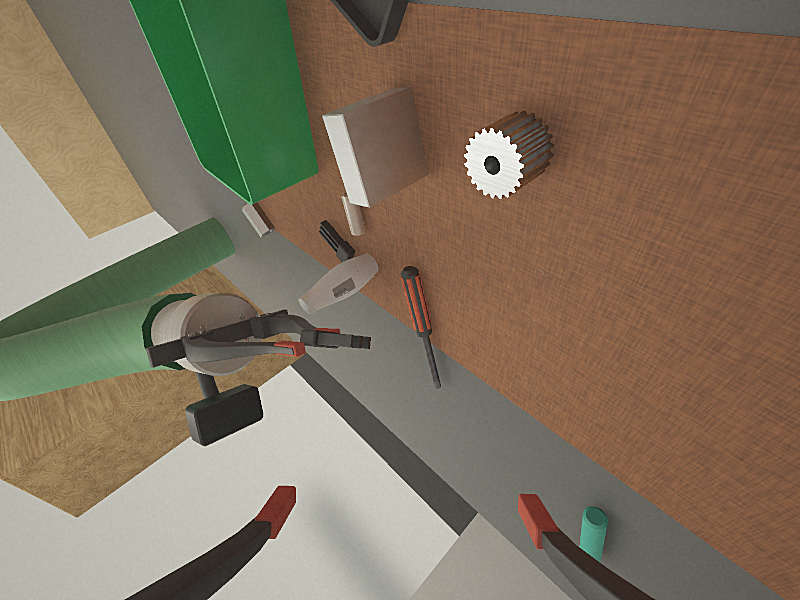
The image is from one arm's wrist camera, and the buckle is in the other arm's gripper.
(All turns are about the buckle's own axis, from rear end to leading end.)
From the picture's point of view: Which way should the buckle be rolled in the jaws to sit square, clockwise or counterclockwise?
Counterclockwise
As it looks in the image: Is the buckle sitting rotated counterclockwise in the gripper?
No
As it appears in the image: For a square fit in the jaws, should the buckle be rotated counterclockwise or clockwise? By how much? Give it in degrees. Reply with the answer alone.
22° counterclockwise
